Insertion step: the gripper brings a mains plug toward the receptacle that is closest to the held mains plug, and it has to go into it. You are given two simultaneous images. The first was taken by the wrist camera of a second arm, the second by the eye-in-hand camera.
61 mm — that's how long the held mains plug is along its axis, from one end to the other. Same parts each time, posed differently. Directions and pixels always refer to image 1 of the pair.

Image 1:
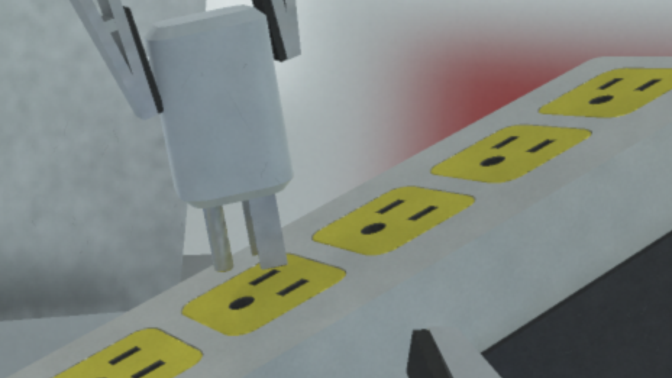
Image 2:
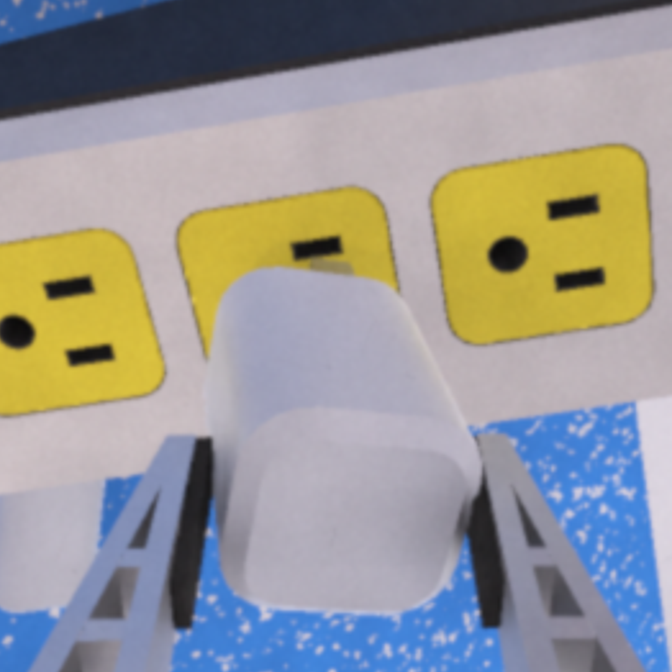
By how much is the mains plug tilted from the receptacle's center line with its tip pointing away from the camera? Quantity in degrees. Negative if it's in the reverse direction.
-4

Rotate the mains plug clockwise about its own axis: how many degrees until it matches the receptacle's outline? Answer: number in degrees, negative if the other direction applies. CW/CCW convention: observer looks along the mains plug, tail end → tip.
-22

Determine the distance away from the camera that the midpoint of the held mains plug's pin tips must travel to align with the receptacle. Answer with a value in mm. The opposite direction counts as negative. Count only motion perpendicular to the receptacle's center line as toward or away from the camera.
-2

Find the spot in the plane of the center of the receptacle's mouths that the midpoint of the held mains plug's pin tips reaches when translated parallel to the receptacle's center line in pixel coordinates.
[257, 290]

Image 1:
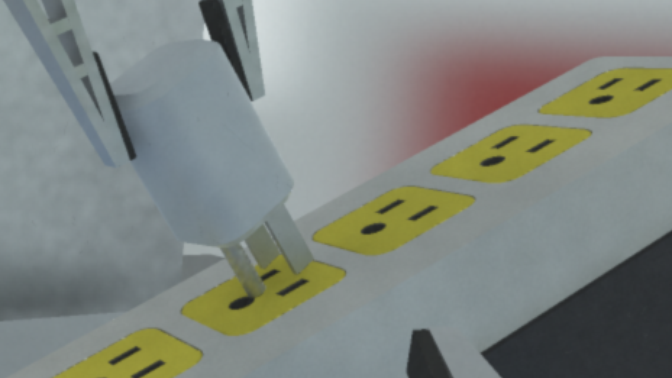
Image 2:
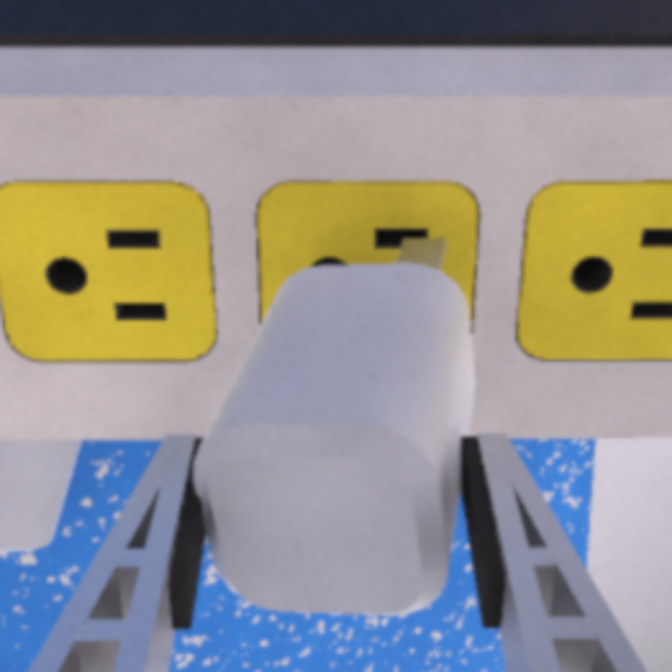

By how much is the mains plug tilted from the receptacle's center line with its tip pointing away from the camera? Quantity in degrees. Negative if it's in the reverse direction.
+5

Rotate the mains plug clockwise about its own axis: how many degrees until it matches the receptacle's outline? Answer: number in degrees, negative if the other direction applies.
+7

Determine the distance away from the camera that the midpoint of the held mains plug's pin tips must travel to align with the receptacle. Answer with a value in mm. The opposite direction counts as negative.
-2

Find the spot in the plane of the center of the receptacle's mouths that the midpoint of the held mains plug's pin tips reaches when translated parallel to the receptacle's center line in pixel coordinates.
[275, 283]

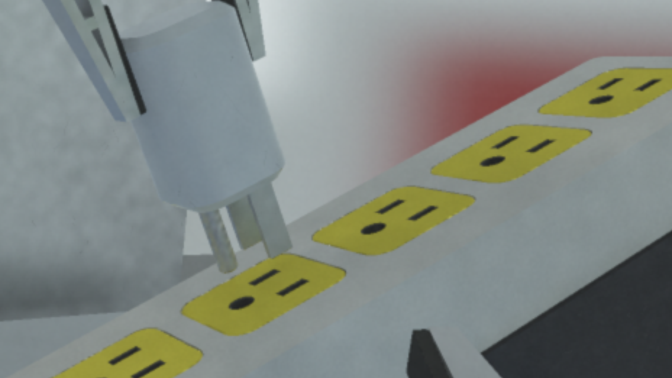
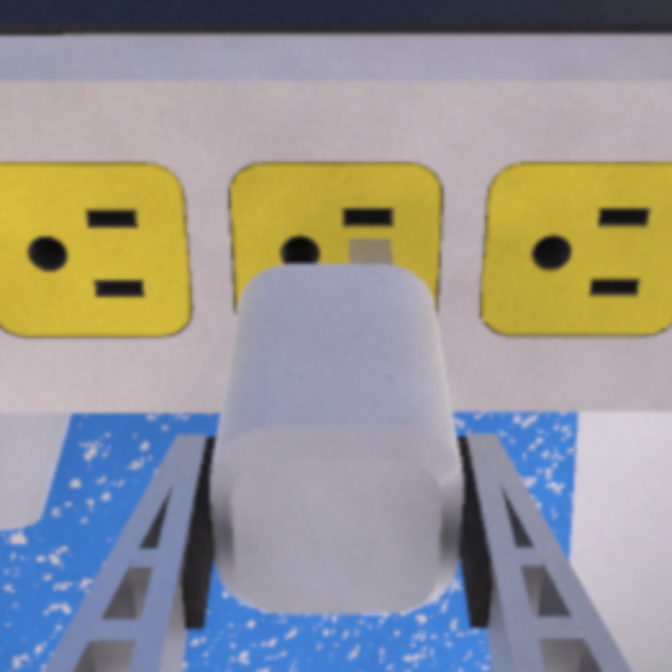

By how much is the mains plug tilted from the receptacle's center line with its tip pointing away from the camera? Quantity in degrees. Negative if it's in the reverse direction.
0

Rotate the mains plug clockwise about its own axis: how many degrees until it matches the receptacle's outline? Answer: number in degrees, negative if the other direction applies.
0

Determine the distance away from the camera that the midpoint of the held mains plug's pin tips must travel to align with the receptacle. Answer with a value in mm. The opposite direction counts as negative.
0

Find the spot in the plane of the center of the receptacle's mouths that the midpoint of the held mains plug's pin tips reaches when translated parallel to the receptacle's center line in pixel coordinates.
[261, 291]

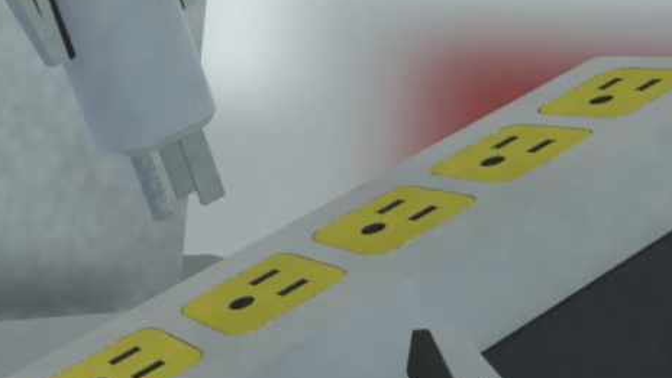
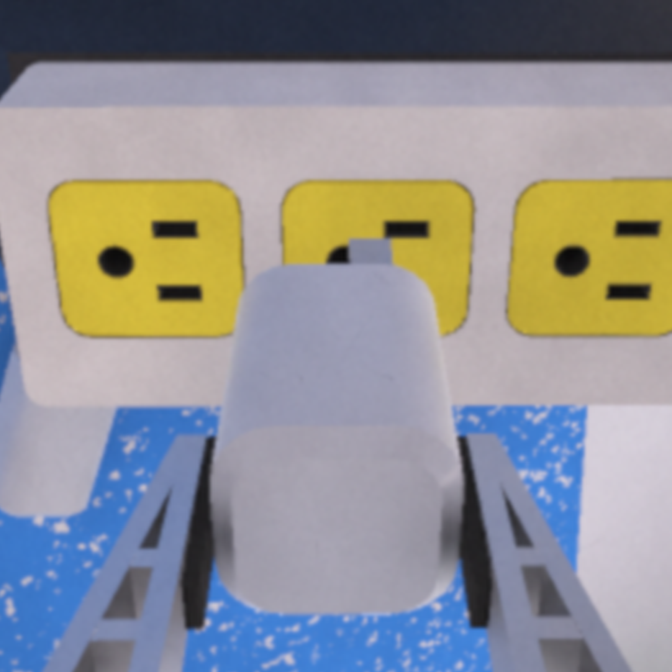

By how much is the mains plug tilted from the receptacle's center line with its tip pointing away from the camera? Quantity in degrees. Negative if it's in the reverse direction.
0

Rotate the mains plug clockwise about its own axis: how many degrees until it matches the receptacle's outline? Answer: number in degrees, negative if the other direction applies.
0

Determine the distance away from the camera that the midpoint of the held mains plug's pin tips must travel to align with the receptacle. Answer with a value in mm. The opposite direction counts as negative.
-6

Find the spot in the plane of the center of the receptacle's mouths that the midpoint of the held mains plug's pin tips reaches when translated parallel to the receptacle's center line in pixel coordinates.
[217, 297]

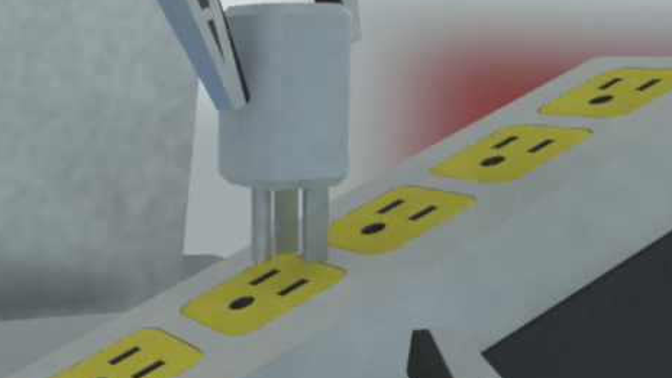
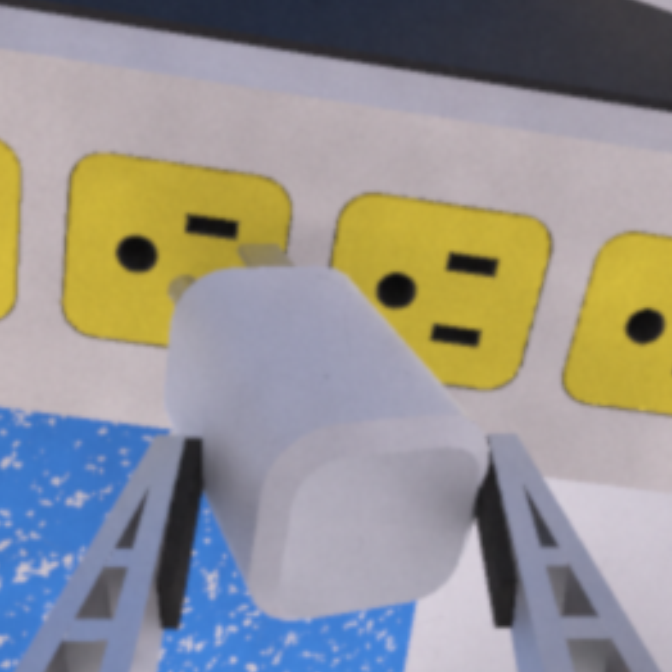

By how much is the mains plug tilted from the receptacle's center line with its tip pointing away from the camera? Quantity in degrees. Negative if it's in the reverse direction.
-10

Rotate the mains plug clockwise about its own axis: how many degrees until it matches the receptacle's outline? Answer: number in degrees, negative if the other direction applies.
0

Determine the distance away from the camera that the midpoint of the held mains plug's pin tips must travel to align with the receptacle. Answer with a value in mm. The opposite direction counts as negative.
-3

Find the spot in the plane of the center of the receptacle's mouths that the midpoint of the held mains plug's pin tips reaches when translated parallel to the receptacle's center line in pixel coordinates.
[288, 278]
